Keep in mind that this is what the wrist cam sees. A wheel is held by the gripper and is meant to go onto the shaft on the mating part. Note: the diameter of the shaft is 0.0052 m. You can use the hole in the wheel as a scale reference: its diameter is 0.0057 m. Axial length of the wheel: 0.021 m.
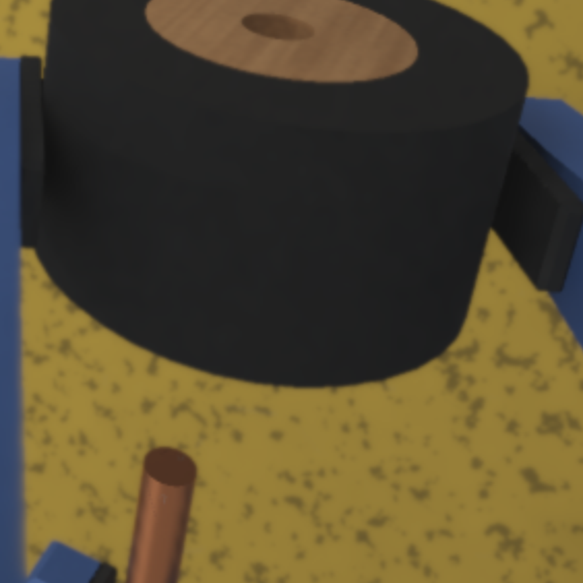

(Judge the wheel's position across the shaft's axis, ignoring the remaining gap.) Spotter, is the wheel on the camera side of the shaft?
Yes
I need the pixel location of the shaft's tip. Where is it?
(170,466)
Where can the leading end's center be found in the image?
(238,251)
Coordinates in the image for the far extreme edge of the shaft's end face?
(173,447)
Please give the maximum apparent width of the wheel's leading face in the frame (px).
444 px
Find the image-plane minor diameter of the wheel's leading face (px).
227 px
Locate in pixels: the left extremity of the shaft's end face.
(143,458)
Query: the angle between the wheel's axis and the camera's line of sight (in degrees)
58.7°
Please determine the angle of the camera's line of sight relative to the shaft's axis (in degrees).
48.2°
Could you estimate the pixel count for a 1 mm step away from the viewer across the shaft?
7.3
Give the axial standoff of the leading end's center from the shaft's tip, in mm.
26.9 mm
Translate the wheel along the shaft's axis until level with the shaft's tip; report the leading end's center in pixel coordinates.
(196,496)
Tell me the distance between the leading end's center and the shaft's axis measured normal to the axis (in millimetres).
4.2 mm
